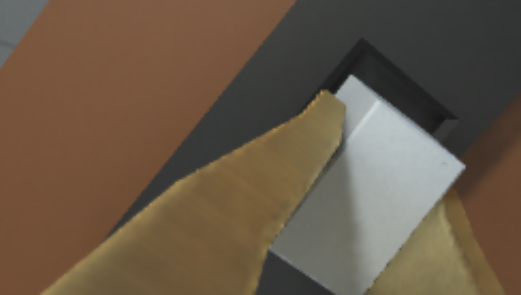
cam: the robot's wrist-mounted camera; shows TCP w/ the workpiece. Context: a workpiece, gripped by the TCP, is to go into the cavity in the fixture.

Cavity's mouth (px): (352, 146)
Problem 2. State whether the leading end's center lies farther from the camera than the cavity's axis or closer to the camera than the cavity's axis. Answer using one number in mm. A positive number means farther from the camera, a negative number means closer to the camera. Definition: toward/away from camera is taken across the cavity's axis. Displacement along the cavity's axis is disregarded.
-1.0
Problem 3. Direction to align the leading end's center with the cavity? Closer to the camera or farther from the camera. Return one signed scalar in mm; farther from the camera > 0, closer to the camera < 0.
1.0
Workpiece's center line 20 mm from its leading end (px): (356, 188)
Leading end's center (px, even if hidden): (341, 162)
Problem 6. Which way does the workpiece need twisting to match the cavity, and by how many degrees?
Clockwise, 2°
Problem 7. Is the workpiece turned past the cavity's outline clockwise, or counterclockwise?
counterclockwise
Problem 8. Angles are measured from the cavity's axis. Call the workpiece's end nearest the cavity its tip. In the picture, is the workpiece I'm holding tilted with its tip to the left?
Yes
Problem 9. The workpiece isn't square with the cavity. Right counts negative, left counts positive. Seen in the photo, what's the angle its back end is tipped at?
-9°
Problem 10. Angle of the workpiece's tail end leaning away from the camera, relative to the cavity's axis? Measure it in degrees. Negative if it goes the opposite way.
-5
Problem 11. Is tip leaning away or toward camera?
away
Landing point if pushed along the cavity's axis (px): (344, 141)
